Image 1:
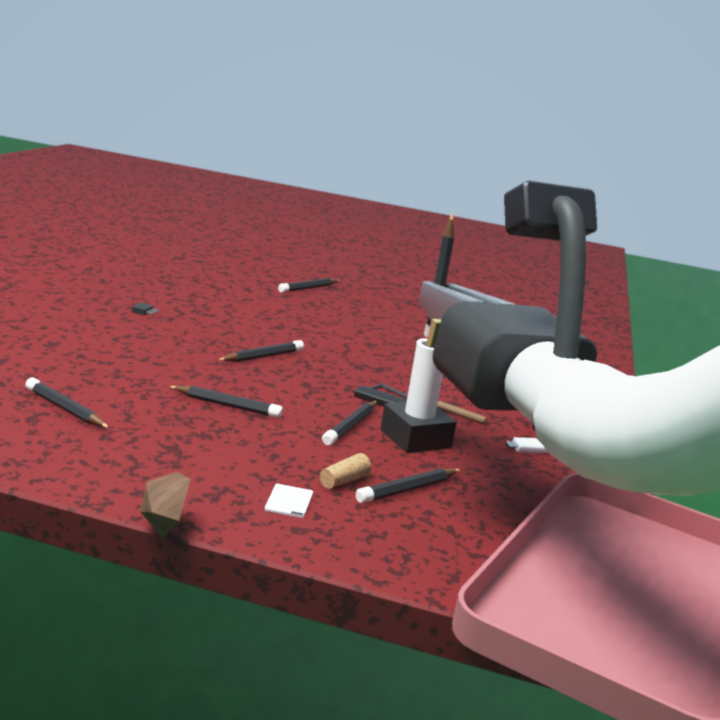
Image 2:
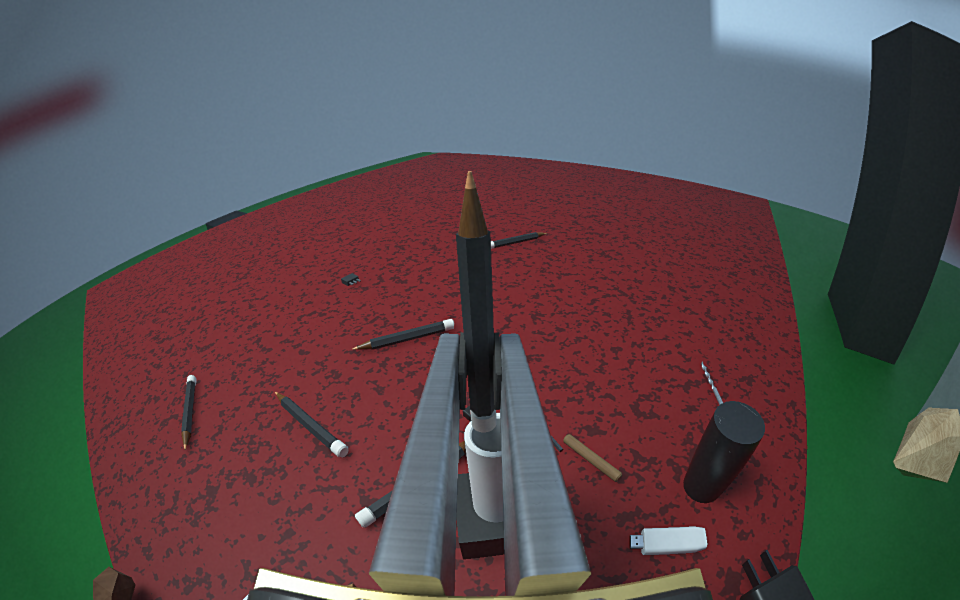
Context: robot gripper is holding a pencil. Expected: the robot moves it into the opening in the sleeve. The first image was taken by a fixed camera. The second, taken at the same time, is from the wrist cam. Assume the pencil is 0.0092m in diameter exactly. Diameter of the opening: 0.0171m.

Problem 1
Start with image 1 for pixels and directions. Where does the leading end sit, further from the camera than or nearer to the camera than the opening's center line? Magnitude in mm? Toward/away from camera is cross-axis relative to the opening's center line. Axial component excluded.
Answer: 2.1 mm nearer

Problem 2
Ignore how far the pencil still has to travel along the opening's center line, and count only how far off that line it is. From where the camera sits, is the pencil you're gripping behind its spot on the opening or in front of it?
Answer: In front

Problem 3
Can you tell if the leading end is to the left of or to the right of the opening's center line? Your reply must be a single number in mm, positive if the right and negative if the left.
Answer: -2.7

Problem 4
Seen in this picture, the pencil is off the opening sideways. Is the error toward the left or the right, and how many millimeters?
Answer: Toward the left, 2.7 mm

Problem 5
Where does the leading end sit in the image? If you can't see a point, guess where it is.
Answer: (430, 336)

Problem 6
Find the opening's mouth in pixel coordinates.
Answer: (432, 344)

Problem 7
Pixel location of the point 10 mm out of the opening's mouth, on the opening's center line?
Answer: (435, 331)

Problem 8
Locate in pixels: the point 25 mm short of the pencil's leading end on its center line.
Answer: (436, 303)

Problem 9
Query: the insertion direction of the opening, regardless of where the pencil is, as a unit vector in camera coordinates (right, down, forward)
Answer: [-0.14, 0.93, 0.35]

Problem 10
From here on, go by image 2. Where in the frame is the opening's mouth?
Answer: (493, 433)

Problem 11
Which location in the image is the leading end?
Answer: (484, 424)

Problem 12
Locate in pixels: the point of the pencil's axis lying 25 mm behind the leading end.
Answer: (481, 375)

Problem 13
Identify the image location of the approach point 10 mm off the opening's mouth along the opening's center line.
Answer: (492, 416)

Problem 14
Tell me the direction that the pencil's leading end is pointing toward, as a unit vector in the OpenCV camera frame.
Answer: [0.04, 0.86, 0.51]

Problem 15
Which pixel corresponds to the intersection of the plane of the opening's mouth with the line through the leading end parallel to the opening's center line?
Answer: (484, 434)

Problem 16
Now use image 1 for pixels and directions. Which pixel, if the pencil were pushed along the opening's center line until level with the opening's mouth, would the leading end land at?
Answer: (428, 344)

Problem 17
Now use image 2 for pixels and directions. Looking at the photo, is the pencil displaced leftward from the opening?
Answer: Yes
